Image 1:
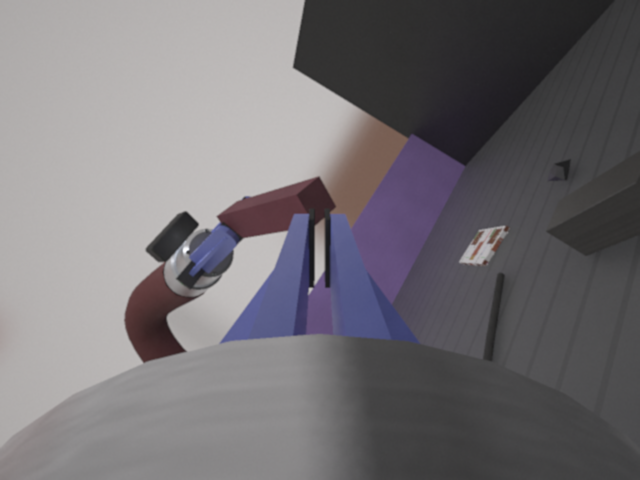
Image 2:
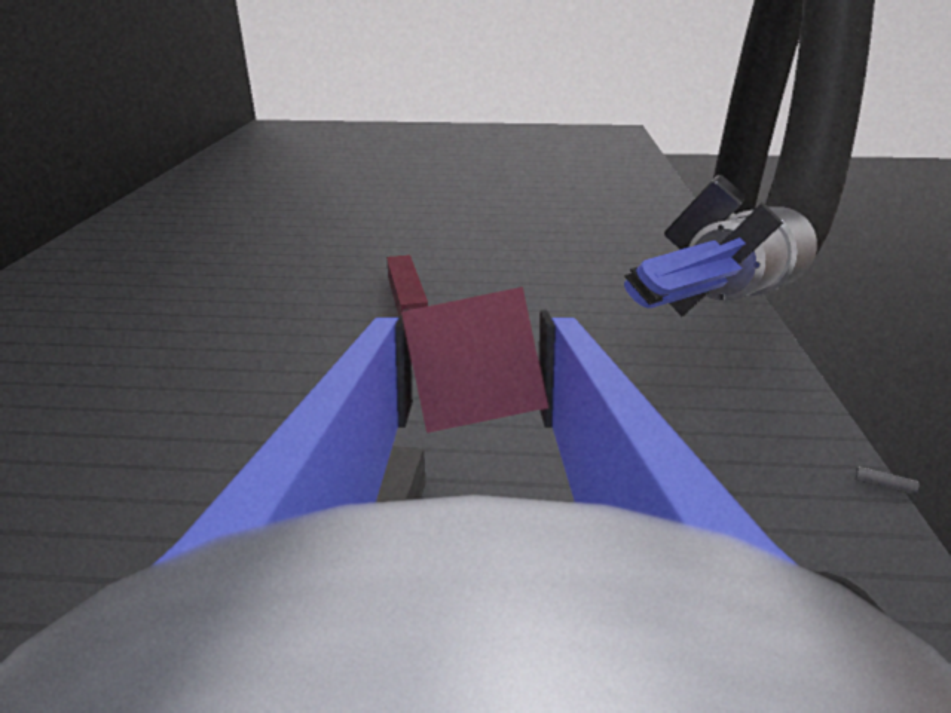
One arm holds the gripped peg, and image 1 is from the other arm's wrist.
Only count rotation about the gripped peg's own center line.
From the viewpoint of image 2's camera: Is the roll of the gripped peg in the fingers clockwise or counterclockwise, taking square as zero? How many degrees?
12° counterclockwise
